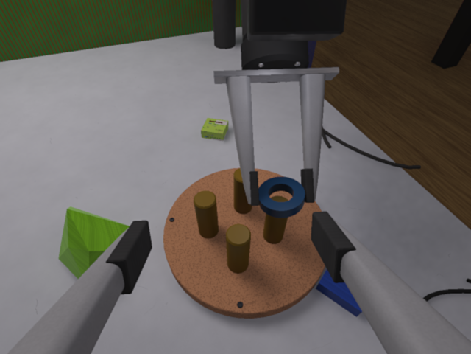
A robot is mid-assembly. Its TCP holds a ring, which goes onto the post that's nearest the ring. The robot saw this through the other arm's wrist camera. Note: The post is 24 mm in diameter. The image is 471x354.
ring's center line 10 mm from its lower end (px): (280, 193)
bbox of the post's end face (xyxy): [268, 196, 289, 212]
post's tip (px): (279, 204)
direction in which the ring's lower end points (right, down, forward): [0.12, 0.72, 0.68]
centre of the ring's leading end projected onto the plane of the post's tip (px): (280, 203)
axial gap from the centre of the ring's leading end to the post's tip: 5.4 mm
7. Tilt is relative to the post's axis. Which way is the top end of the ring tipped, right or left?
It's tipped left.
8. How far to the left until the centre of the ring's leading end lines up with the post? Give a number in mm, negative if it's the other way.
1.1
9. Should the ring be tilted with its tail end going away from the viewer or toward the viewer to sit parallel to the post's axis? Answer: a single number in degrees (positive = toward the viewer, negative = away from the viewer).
2
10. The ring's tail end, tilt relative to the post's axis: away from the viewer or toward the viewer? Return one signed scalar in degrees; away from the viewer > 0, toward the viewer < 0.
2
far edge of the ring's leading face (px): (284, 184)
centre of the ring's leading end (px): (281, 200)
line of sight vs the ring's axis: 42°
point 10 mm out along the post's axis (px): (280, 198)
